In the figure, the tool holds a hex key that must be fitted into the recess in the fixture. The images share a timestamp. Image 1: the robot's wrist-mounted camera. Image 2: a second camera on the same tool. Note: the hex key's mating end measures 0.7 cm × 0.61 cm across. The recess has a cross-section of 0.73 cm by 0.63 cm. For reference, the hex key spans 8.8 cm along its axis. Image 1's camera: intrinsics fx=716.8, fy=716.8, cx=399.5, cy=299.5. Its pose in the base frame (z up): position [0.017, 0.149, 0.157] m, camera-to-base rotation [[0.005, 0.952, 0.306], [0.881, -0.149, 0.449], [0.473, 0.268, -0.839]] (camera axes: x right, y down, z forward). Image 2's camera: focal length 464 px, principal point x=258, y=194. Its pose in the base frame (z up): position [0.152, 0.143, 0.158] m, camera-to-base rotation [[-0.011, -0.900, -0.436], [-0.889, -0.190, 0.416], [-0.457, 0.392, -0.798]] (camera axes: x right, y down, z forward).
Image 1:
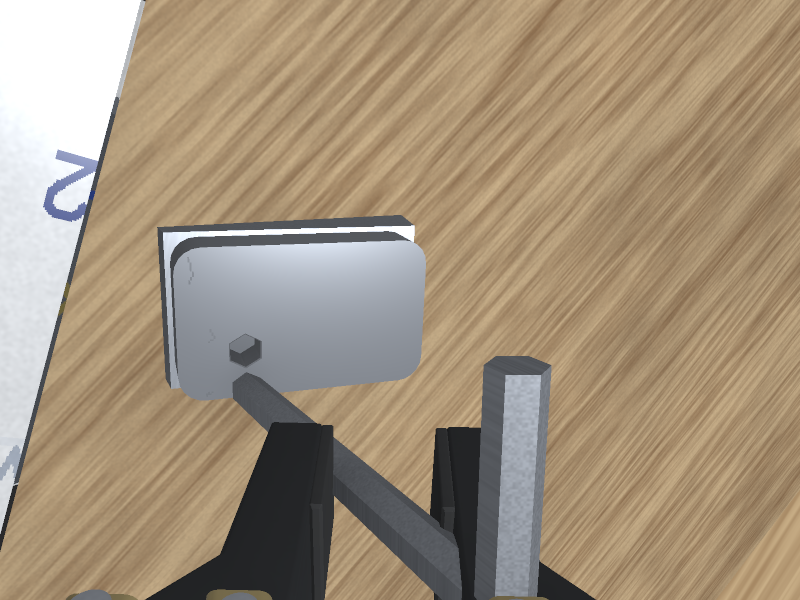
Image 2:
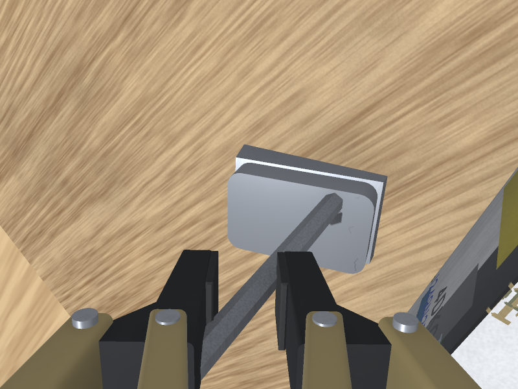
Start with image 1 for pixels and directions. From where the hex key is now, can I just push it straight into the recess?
No. Swing the hex key's rear end 11.7° left, pivoting on its tip. Shift the hex key 2.8 mm right and 6.7 mm towards the camera. Then push it straight in.

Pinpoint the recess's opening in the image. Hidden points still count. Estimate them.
x=245, y=351

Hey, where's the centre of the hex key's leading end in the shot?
x=246, y=387

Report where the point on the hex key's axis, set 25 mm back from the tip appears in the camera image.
x=293, y=429

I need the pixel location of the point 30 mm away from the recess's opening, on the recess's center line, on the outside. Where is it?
x=272, y=411

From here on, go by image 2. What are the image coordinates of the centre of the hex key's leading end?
x=334, y=201

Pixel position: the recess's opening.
x=332, y=216

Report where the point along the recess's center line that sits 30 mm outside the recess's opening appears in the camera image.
x=312, y=262

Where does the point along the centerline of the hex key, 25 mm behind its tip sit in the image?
x=302, y=238

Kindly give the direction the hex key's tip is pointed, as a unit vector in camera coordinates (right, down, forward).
[0.51, -0.43, 0.75]

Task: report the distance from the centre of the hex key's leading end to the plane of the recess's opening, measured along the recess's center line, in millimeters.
2.3

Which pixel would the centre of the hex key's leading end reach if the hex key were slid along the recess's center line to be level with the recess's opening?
x=335, y=198

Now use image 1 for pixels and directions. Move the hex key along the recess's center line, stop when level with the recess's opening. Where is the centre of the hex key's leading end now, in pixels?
x=244, y=383

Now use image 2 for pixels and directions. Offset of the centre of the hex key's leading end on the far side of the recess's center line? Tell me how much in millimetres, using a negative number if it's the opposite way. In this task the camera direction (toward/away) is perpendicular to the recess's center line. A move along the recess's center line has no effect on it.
-7.1

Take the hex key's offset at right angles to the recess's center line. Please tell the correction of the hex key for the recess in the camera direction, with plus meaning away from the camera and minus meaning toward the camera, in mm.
+7.1 mm
